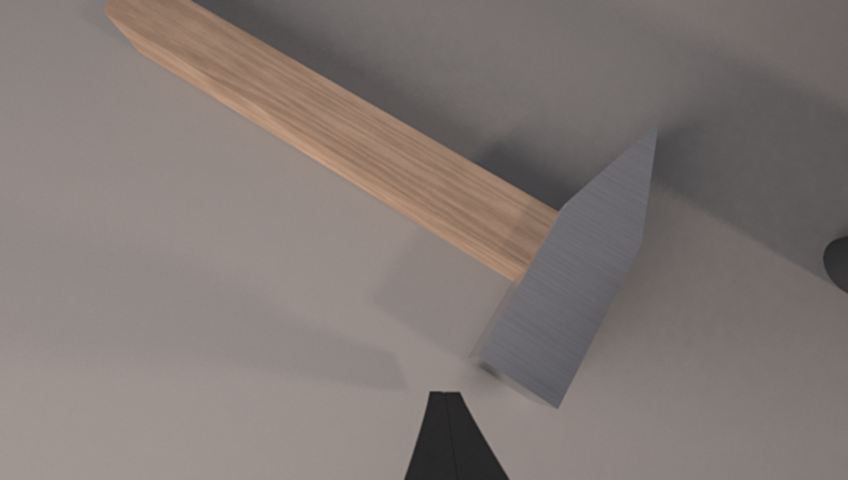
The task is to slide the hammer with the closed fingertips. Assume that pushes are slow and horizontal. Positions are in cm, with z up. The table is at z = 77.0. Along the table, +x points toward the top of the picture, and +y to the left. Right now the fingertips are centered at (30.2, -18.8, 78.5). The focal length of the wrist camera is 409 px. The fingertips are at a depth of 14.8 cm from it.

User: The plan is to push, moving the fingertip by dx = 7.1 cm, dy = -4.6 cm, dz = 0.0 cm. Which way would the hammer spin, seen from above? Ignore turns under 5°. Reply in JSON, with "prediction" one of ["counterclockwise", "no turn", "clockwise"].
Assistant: {"prediction": "no turn"}

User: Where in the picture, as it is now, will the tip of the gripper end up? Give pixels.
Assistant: (551, 220)

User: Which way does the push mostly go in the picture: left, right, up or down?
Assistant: up

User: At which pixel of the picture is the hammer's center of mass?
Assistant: (535, 254)

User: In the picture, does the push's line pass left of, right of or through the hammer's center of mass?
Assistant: Through it
